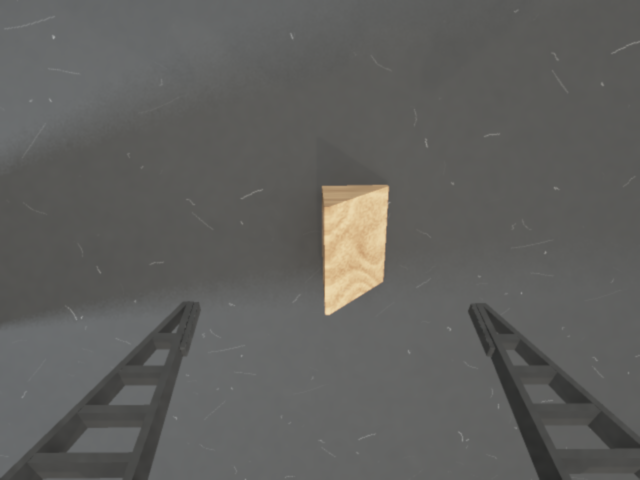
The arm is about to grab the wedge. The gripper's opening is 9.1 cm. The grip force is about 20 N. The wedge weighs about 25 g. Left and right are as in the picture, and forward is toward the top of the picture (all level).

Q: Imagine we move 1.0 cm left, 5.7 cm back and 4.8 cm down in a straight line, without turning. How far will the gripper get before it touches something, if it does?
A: All the way
